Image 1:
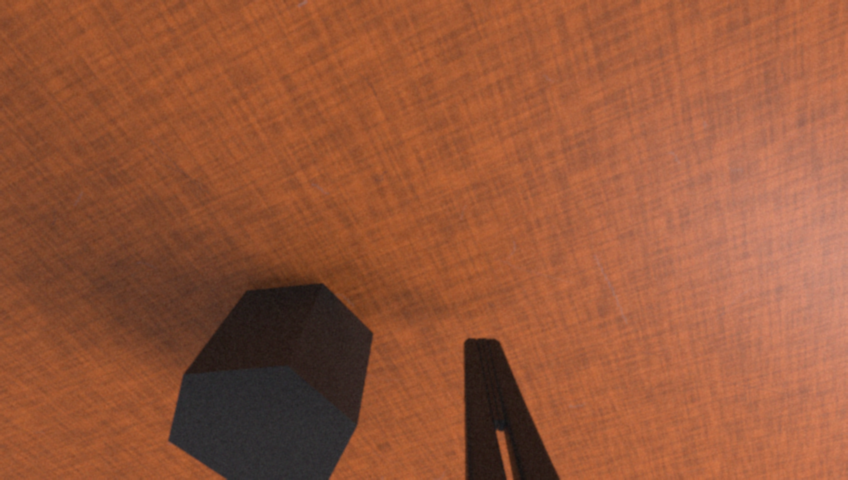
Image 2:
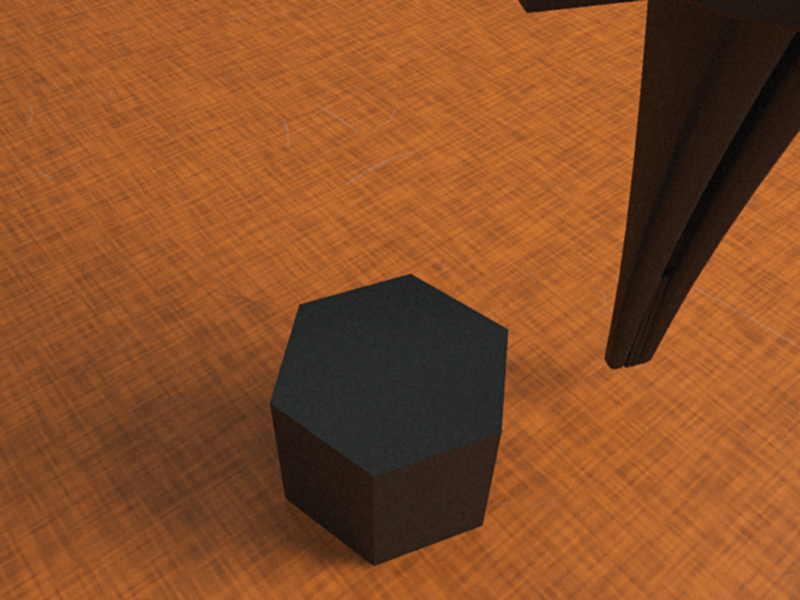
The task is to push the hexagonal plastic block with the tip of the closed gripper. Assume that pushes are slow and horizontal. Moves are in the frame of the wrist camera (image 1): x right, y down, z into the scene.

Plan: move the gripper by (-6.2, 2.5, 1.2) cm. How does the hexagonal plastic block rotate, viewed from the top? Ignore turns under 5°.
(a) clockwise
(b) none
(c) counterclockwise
a
